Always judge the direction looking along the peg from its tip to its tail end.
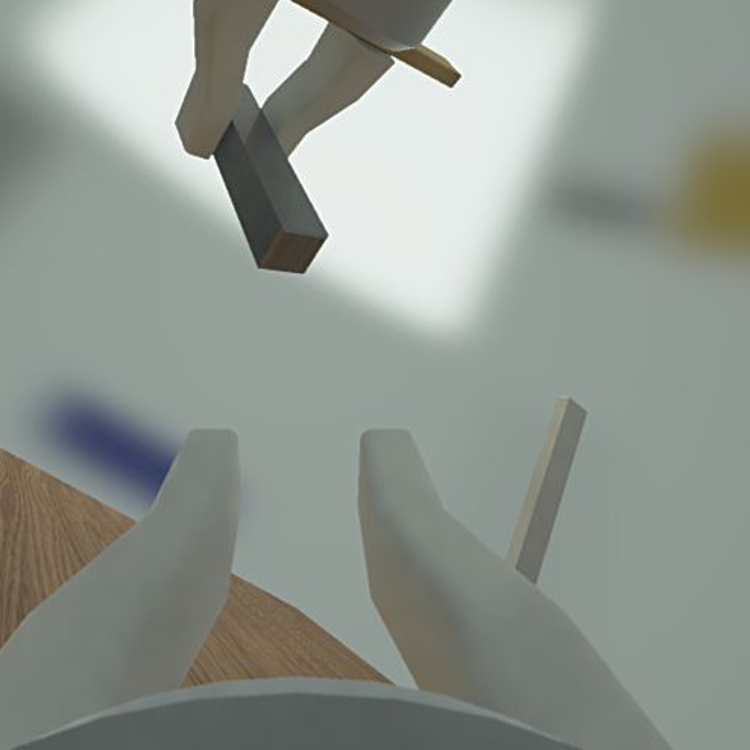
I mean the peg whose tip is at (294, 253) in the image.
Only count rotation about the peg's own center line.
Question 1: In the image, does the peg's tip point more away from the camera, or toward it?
Toward
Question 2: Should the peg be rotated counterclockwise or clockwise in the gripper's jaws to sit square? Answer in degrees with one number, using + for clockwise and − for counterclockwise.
5
